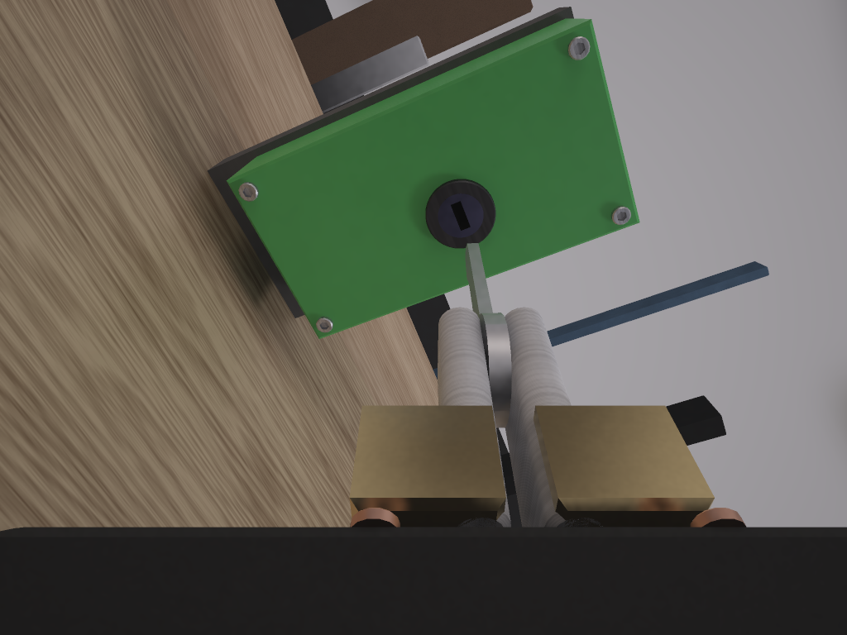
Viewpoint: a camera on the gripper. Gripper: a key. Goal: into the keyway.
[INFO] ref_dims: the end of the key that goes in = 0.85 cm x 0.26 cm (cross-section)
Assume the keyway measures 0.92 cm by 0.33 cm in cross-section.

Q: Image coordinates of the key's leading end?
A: [470, 253]

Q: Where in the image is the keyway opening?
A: [460, 216]

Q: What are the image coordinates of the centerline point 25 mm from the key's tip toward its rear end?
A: [481, 312]

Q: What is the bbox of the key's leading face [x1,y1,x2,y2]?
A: [465, 248, 476, 257]

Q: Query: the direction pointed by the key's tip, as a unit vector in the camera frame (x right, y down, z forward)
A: [-0.02, -0.58, 0.81]

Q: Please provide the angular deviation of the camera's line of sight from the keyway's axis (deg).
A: 18.4

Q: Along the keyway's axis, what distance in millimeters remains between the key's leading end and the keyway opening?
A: 44.7 mm

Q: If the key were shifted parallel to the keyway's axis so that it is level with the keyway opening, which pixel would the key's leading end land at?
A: [462, 199]

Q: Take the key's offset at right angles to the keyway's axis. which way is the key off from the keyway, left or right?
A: right

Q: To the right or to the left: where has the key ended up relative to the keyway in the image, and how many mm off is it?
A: To the right, 1.2 mm

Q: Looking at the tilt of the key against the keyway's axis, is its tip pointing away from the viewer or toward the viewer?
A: toward

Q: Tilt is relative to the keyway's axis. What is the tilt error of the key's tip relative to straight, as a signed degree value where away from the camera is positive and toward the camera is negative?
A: -7.3°

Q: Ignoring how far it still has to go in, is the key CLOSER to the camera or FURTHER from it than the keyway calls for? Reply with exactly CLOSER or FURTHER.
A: CLOSER

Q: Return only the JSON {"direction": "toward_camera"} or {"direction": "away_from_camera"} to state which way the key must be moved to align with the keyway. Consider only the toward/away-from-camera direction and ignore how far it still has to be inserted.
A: {"direction": "away_from_camera"}

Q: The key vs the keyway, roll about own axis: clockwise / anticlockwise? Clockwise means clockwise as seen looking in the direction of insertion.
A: clockwise
